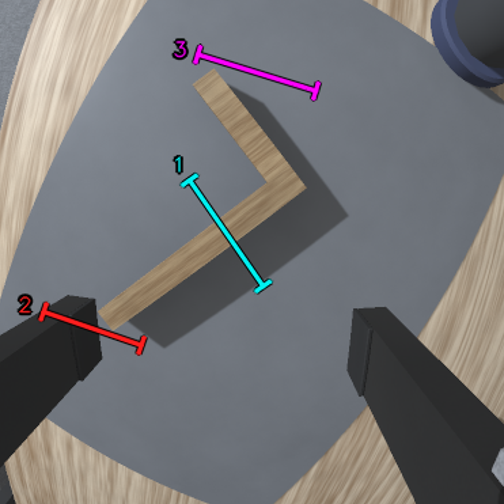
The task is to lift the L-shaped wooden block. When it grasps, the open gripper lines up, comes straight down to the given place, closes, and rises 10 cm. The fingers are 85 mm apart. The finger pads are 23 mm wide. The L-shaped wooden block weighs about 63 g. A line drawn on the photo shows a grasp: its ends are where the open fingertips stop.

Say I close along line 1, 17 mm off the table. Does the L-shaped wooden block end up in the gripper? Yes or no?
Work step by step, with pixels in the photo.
Open fingertips: [189, 180] and [263, 286]
Way in: clear.
The fingers overlap it by 7 mm from their tips.
Width at the pads: 18 mm
Once gripped, the pads press on it head-on.
Weight: about 63 g
Center of mass: [210, 212], 16 mm horizontally from the middle of where it's gripped
The pads can hold that.
Answer: Yes
